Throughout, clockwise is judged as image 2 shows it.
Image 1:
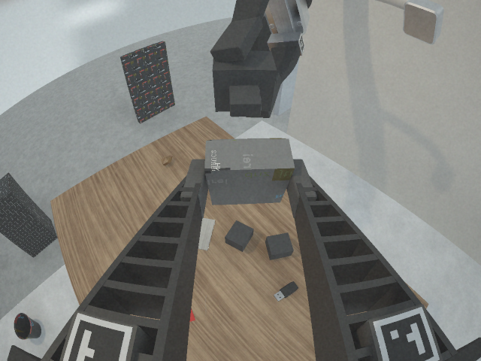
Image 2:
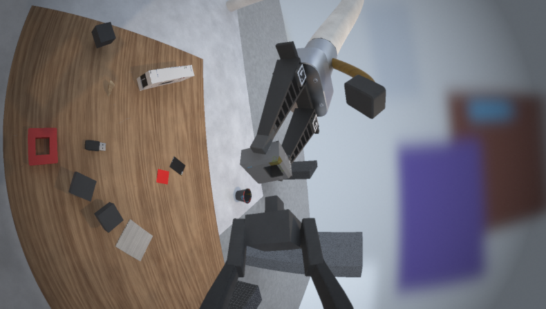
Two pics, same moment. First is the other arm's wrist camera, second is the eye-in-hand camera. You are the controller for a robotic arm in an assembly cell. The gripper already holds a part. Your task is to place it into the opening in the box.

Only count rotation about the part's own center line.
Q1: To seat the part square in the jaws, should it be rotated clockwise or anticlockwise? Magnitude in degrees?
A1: Clockwise, 22°
